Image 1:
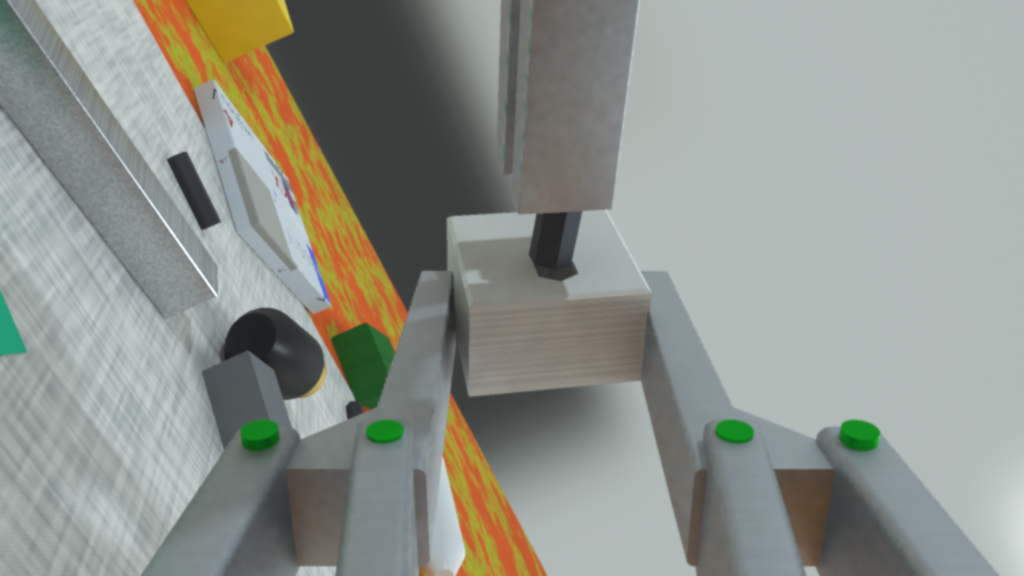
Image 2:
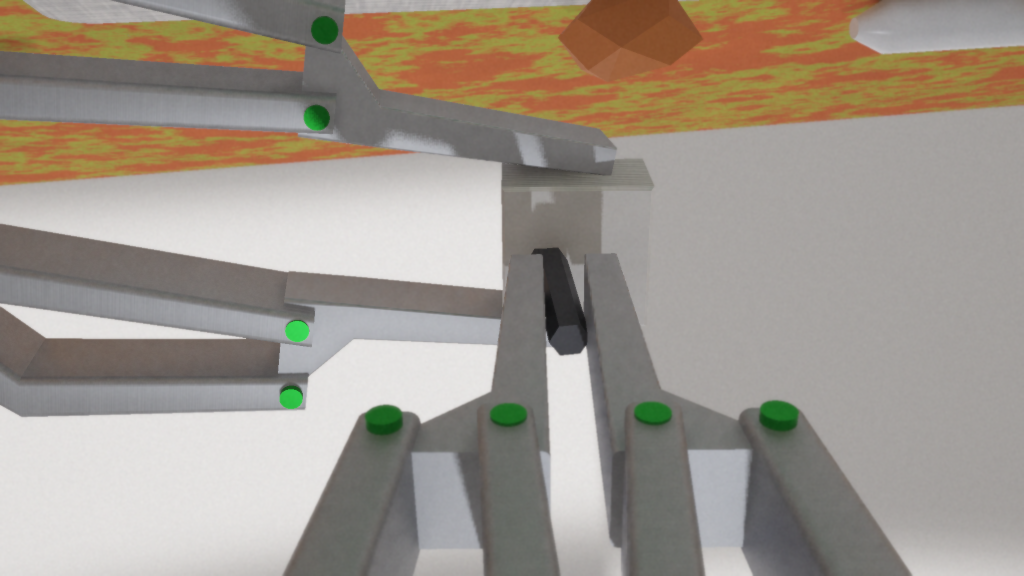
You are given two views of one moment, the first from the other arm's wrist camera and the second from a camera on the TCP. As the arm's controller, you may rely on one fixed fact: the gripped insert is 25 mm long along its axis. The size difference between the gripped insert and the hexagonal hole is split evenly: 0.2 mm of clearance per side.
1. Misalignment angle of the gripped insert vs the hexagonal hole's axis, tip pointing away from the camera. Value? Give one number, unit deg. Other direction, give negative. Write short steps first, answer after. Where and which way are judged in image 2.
If it were straight, the gripped insert would be seen about 23° from end-on
It's seen about 33° from end-on
Its back end leans 33 - 23 = 10° away from the camera, so its tip points towards the camera
Final answer: -10
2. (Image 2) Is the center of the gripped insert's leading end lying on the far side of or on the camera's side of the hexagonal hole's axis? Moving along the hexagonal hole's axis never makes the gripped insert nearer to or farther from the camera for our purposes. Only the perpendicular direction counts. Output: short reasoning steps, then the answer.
Image 2: tip at (548, 262), hexagonal hole at (544, 264)
Image 1: tip at (549, 260), hexagonal hole at (556, 268)
Let g be the gap along the axis, d the offset away from image 2's camera, and s the offset to the right in image 2
s ≈ 0.9 mm
In image 2 it looks -0.3 mm out along the axis: 0.39 g + 0.92 d - 0.01 s = -0.3
In image 1 it looks 1.3 mm out along the axis: 0.85 g + 0.17 d + 0.5 s = 1.3
Solving: g = 1.2 mm, d = -0.8 mm
Final answer: Camera's side
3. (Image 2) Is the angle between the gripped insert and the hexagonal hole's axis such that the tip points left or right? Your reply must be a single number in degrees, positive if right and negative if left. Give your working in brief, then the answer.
Tip at (548, 262)
20 mm back along its center line: (565, 323)
If it were straight, that would be at (553, 307)
The difference has a component of 11.0 px right
At about 5.83 px/mm, that's 11.0 / 5.83 = 1.9 mm
Its back end leans asin(1.9 / 20) = 5° that way, so its tip points left
Final answer: -5
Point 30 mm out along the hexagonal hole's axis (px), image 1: (566, 92)
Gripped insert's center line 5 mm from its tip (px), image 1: (555, 232)
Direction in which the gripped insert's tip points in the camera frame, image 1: [-0.16, 0.89, 0.42]
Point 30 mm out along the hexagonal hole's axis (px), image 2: (550, 336)
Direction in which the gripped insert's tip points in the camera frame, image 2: [-0.11, -0.55, 0.83]
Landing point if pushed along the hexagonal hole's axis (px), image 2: (548, 259)
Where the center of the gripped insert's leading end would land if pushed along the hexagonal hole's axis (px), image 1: (549, 266)
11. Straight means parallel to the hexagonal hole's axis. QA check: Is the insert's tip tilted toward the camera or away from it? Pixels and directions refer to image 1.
The tip is tilted 8° toward the camera.
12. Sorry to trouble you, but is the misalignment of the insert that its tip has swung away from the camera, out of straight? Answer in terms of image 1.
No
